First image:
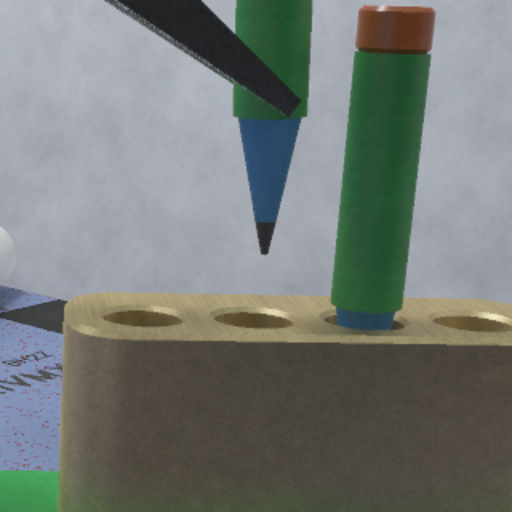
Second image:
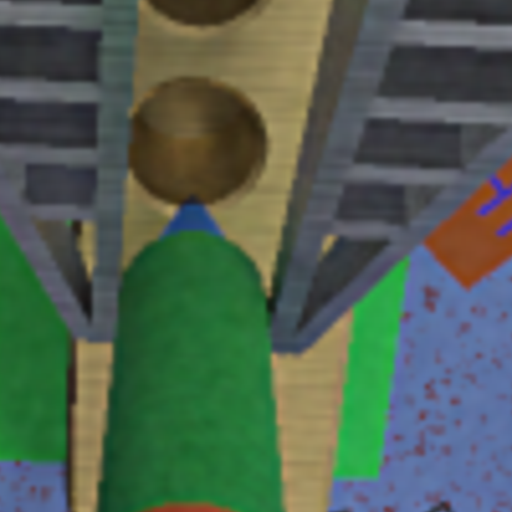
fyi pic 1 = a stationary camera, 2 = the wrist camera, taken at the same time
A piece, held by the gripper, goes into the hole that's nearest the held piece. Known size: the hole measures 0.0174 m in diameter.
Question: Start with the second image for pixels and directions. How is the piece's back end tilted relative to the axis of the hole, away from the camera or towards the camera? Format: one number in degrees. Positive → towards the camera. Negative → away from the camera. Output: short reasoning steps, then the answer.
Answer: If it were straight, the piece would be seen about 23° from end-on
It's seen about 21° from end-on
Its back end leans 23 - 21 = 2° towards the camera, so its leading end points away from the camera
Final answer: +2
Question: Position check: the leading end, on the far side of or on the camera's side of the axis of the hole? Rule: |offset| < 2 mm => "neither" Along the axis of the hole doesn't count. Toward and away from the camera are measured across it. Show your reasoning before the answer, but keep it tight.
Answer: The second image: leading end at (192, 200), hole at (191, 148)
The first image: leading end at (264, 254), hole at (254, 317)
Let g be the gap along the axis, d the offset away from the second image's camera, and s the offset to the right in the second image
s ≈ -0.1 mm
In the second image it looks 6.2 mm out along the axis: 0.36 g + 0.93 d = 6.2
In the first image it looks 13.7 mm out along the axis: 0.97 g + 0.07 d + 0.23 s = 13.7
Solving: g = 14.1 mm, d = 1.2 mm
Final answer: neither
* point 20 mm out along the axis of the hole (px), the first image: (261, 226)
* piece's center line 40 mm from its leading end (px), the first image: (271, 63)
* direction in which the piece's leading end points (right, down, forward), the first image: [0.02, 0.95, 0.32]
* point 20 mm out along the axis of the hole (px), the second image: (194, 211)
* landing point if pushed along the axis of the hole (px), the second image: (191, 157)
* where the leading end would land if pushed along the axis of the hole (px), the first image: (259, 317)
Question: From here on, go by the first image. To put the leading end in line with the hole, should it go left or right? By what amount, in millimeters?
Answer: left, 1.1 mm
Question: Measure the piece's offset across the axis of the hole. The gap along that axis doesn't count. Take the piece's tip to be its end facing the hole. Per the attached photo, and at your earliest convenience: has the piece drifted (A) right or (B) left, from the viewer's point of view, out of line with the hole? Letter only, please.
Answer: A
